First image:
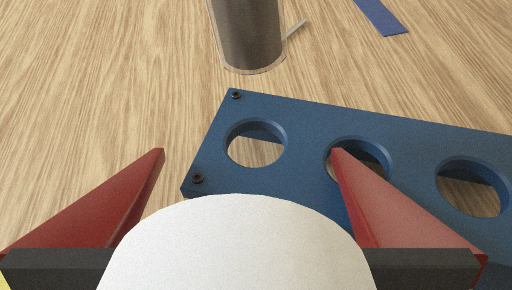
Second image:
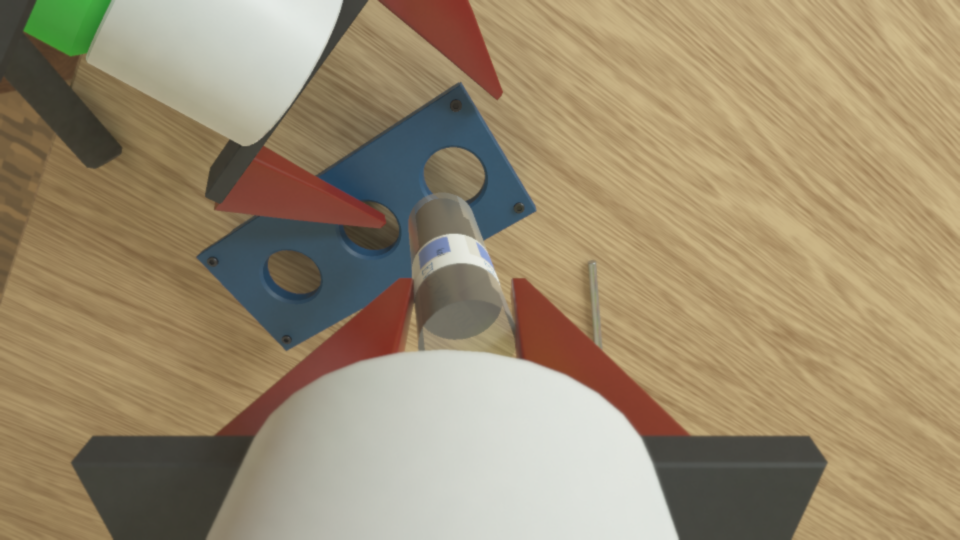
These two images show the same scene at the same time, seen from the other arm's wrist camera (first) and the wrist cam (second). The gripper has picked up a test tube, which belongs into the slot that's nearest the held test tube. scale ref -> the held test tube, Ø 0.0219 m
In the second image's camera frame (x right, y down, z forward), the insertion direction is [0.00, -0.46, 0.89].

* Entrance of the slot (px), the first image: (255, 141)
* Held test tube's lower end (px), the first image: (254, 57)
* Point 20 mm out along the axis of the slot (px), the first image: (252, 108)
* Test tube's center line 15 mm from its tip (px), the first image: (246, 12)
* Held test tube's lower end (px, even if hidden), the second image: (441, 223)
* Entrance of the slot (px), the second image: (453, 179)
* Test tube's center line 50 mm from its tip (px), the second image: (458, 299)
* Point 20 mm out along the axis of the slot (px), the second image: (451, 196)
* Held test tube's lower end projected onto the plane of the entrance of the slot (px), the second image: (448, 180)
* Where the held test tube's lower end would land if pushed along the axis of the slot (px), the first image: (259, 143)

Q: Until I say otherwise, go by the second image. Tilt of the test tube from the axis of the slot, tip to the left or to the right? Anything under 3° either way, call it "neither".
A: Left

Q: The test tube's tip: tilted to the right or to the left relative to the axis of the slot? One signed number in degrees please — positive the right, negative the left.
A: -8.4

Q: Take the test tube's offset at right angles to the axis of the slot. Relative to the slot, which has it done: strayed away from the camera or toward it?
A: away

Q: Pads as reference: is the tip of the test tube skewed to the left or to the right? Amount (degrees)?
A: Left, 8.6°

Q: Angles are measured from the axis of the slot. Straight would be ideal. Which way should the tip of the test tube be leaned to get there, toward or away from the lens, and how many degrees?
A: Toward the lens, 1.5°

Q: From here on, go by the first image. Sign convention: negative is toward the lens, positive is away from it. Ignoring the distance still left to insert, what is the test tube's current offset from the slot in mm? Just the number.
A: -1.4

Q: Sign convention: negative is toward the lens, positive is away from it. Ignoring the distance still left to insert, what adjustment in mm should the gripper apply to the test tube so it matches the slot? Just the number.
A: 1.4

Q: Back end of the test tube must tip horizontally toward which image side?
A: Right

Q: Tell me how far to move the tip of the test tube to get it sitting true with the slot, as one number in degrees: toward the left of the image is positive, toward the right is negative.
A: 5.5°
